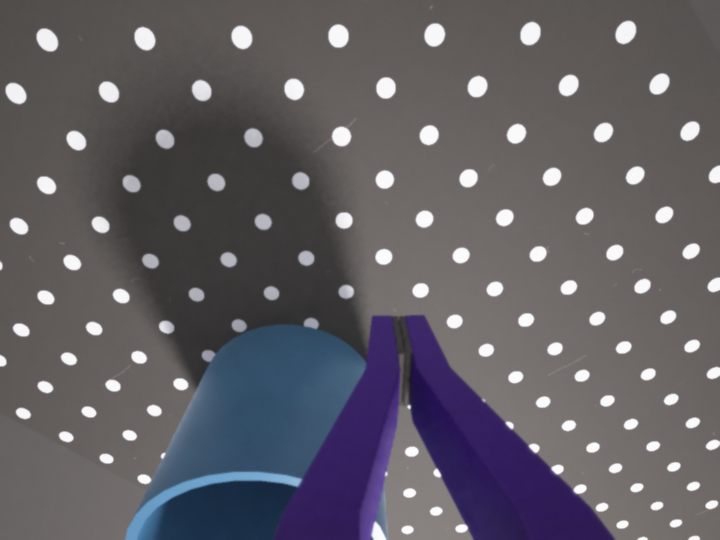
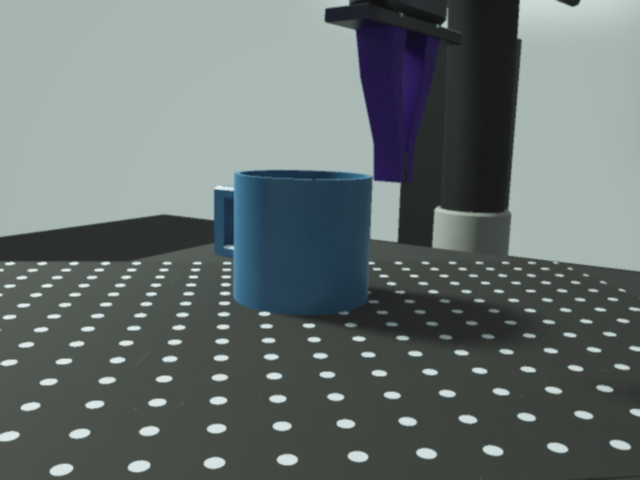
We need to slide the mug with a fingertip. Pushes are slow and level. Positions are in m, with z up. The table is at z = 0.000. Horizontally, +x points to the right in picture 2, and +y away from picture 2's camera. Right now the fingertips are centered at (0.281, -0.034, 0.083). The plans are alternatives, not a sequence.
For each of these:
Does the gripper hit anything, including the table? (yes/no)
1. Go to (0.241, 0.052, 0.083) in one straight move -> no
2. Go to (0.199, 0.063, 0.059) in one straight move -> yes
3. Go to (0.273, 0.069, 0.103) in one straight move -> no
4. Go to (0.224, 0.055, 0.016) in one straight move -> yes
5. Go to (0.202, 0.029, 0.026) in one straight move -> yes
